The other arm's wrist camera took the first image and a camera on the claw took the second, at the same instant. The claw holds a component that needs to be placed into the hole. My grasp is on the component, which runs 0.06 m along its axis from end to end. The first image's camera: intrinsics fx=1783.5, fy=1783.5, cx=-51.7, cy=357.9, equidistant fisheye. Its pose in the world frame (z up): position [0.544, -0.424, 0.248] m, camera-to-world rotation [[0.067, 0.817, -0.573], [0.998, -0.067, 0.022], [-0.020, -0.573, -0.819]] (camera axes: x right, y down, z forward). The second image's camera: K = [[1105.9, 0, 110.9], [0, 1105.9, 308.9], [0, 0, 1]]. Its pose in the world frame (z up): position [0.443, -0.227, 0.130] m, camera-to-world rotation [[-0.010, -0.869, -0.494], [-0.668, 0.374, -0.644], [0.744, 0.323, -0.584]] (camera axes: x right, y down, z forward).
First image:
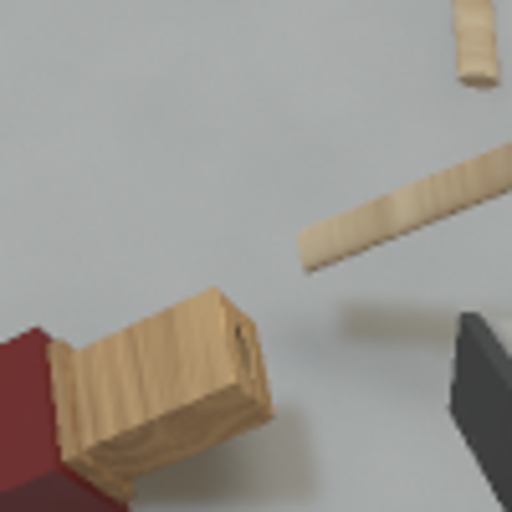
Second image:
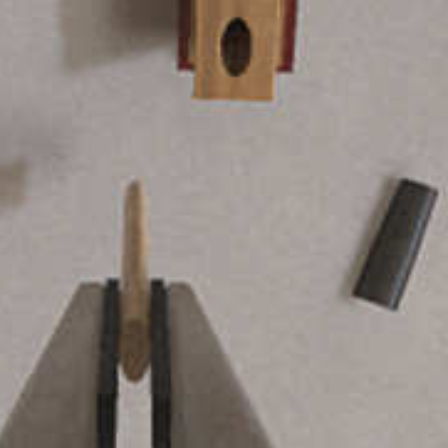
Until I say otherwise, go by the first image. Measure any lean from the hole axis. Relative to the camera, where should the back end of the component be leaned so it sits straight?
Away from the camera

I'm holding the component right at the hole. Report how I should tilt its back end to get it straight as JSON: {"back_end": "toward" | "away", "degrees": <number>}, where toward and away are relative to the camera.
{"back_end": "away", "degrees": 9}

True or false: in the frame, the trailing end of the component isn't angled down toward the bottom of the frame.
False

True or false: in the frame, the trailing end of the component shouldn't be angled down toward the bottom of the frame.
True

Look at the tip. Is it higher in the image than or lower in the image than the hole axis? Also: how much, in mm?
Higher, 10.6 mm

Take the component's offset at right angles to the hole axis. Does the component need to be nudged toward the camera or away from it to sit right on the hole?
Toward it

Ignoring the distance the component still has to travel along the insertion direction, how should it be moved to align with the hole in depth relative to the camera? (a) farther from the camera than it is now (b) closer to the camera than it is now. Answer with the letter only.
b

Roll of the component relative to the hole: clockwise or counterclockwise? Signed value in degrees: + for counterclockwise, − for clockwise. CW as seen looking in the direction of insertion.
0
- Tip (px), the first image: [304, 251]
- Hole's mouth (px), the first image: [246, 352]
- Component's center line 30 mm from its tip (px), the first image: [461, 187]
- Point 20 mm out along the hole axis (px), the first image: [361, 300]
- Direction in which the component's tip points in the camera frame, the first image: [-0.75, 0.32, 0.59]
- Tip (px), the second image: [135, 204]
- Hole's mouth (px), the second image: [235, 47]
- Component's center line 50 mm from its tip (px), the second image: [134, 318]
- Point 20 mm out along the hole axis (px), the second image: [233, 86]
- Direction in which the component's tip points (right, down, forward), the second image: [0.02, -0.38, 0.92]
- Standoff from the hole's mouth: 7.3 mm
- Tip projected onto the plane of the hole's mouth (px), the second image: [139, 187]
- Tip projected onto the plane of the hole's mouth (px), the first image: [266, 269]
